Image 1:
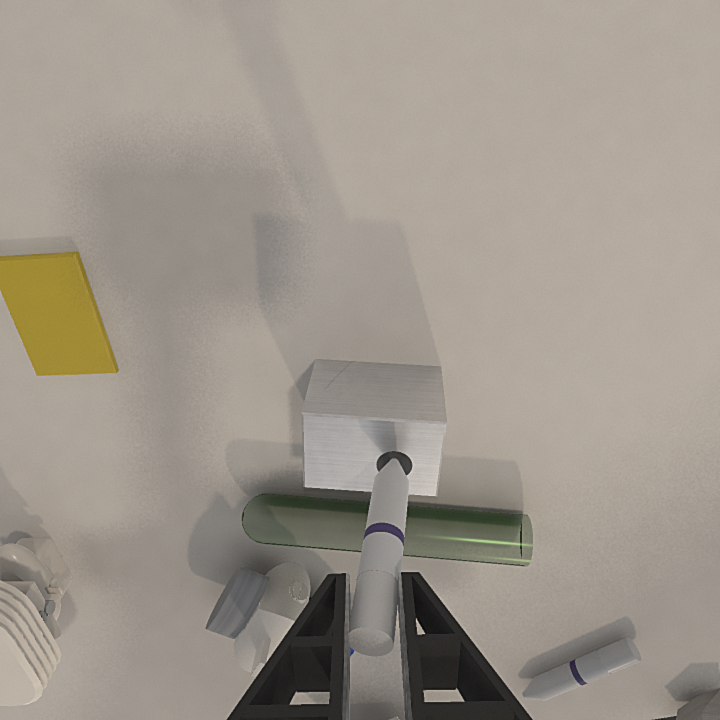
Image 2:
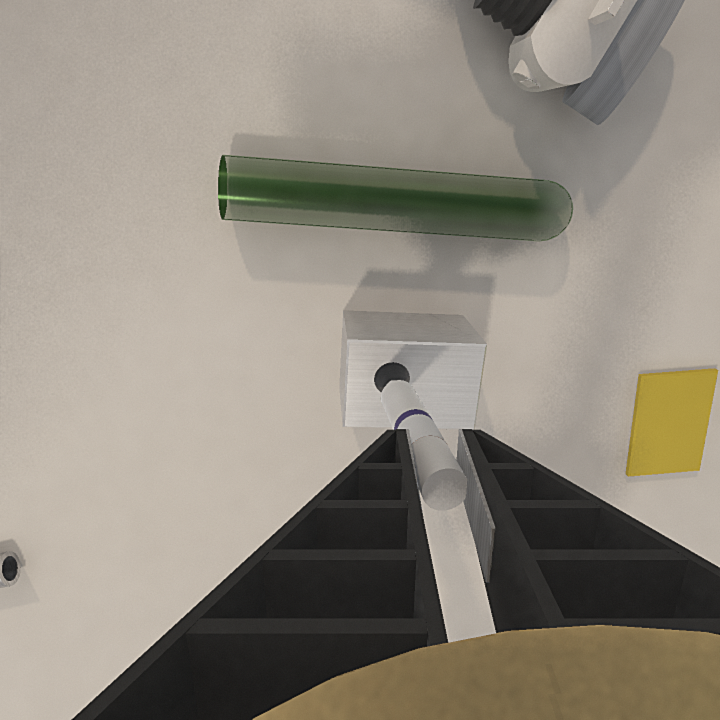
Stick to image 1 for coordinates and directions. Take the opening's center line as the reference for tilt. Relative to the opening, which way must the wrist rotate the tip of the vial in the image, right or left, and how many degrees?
Left, 4 degrees
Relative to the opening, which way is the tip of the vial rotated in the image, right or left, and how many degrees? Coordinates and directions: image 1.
Right, 4 degrees
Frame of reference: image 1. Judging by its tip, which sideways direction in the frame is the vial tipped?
Right
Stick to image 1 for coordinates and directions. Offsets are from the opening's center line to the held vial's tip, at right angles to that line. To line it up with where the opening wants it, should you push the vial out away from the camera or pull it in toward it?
Push out
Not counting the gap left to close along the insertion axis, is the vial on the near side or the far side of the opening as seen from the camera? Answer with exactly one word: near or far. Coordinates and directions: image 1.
near
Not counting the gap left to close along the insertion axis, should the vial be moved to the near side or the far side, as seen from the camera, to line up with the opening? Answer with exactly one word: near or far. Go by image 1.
far
